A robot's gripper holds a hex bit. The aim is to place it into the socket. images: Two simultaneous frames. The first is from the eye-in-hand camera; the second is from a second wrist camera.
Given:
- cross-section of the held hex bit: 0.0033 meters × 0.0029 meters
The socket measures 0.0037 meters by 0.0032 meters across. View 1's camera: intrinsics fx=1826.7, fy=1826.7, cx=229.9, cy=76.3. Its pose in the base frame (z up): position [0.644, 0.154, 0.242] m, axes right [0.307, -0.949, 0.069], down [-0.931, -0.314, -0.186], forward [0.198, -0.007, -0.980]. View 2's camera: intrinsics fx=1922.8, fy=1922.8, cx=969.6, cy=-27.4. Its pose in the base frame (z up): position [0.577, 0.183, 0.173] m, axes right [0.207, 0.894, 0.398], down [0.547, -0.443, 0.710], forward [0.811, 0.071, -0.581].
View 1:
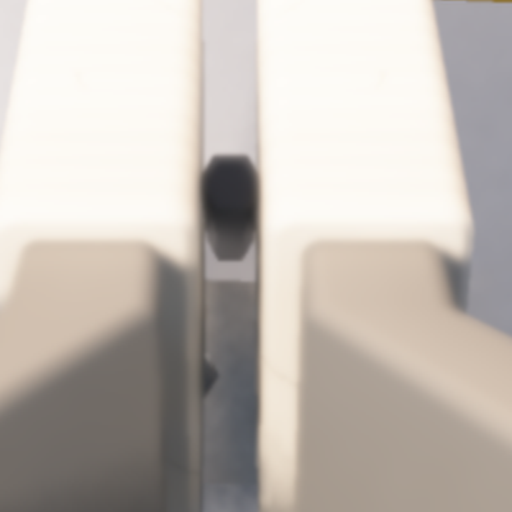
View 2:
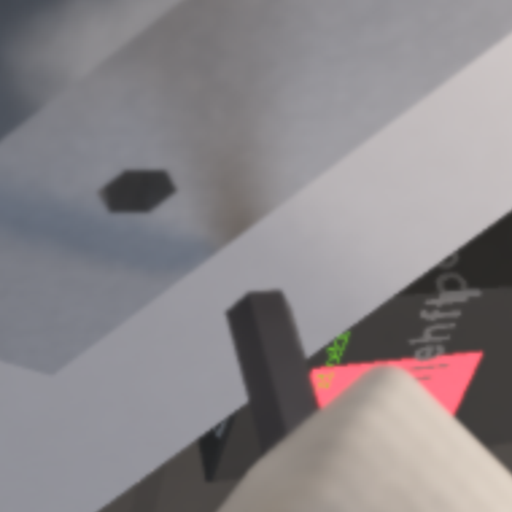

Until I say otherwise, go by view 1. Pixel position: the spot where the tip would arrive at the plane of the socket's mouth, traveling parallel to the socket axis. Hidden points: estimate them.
[228, 244]
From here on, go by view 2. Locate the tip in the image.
[257, 306]
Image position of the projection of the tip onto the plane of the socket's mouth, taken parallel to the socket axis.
[249, 271]
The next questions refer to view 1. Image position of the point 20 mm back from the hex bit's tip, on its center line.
[230, 217]
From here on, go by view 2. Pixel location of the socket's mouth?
[137, 191]
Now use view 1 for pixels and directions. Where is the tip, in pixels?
[230, 241]
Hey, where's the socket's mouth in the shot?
[193, 374]
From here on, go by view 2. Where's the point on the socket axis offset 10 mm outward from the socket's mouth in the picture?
[170, 364]
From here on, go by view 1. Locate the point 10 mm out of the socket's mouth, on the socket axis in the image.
[201, 370]
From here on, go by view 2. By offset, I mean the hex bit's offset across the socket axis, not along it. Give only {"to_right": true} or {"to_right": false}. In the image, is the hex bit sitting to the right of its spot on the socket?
{"to_right": true}
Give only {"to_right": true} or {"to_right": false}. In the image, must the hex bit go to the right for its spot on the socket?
{"to_right": false}
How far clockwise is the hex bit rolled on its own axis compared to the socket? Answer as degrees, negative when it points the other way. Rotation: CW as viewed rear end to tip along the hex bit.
-2
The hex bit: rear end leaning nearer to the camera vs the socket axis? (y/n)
Yes
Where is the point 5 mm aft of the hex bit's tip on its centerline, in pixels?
[279, 383]
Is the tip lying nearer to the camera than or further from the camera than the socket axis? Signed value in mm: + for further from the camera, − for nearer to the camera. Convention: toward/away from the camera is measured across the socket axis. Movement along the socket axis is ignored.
8.6
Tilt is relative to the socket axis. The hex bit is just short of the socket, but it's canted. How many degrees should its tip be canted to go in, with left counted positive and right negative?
-2°
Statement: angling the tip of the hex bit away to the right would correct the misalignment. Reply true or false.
true
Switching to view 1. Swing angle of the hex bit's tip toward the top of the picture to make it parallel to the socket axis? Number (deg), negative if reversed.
-1
